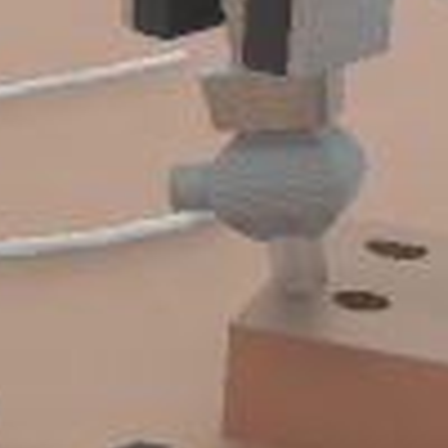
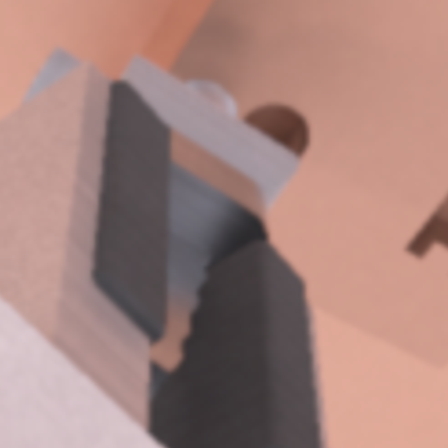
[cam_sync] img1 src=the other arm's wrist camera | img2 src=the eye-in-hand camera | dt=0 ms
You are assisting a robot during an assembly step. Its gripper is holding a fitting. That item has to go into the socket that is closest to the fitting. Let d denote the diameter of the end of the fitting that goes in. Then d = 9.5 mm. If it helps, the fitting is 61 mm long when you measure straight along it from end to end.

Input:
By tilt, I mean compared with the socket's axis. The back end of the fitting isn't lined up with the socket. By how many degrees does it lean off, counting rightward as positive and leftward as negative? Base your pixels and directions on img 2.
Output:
-9°
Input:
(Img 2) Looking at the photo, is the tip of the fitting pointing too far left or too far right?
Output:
It's pointing too far right.
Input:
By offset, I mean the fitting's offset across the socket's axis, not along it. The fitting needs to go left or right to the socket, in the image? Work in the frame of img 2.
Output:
Right
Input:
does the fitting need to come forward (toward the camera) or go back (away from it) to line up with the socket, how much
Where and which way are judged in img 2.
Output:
back, 5.4 mm
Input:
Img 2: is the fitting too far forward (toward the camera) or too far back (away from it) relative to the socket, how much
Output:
too far forward, 5.4 mm
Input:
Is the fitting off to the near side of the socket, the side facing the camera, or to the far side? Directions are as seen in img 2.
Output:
near
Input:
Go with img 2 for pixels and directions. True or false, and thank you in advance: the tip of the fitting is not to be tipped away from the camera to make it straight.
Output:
True
